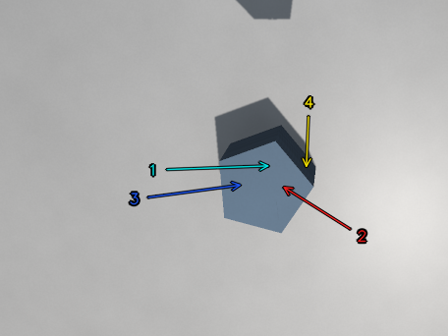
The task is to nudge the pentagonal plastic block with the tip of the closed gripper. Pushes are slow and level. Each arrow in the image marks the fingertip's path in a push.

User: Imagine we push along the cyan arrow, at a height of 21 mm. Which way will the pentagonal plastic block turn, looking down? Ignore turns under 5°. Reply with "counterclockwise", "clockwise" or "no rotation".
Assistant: clockwise
